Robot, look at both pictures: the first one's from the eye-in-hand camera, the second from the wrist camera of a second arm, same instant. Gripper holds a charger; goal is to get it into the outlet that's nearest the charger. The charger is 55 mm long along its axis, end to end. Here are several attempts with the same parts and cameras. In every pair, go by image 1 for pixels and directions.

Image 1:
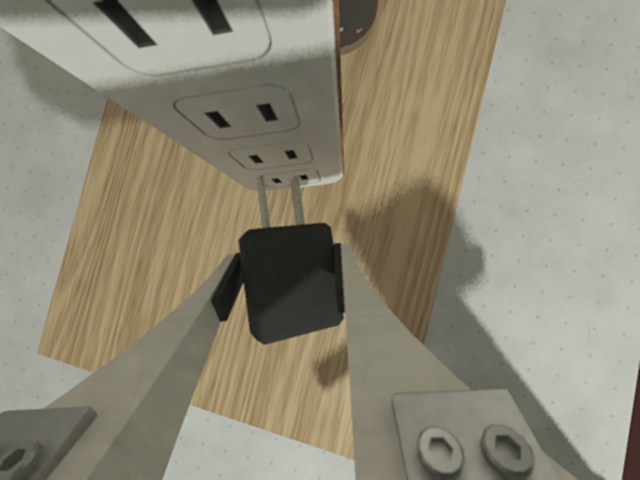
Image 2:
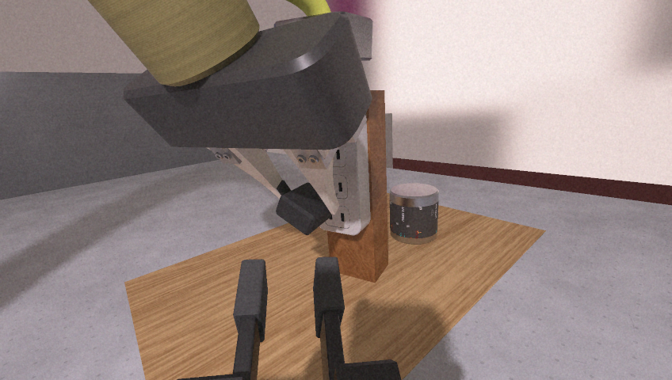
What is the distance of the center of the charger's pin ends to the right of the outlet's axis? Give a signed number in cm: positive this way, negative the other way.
0.07
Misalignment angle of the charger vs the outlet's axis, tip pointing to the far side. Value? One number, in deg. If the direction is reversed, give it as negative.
-1
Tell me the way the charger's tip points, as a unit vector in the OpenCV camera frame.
[-0.14, -0.99, 0.05]

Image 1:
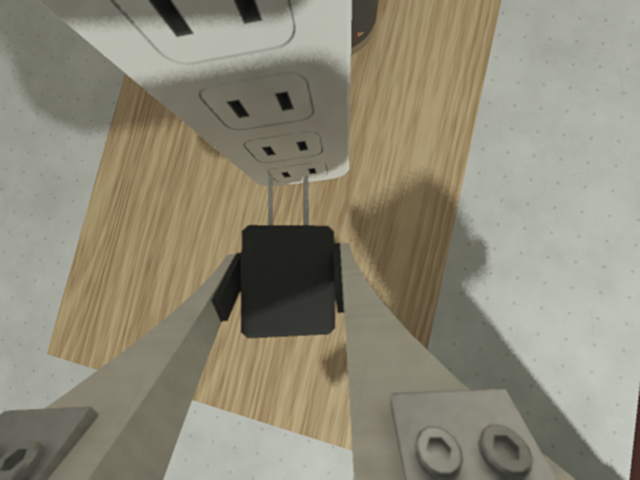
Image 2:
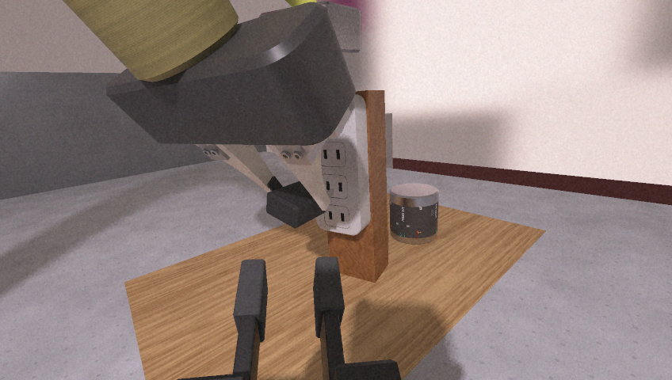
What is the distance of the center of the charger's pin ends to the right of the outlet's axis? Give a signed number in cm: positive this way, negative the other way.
-0.01
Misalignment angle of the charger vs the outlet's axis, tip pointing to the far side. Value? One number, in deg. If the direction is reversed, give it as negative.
-1
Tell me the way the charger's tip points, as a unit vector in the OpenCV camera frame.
[-0.01, -1.00, 0.08]
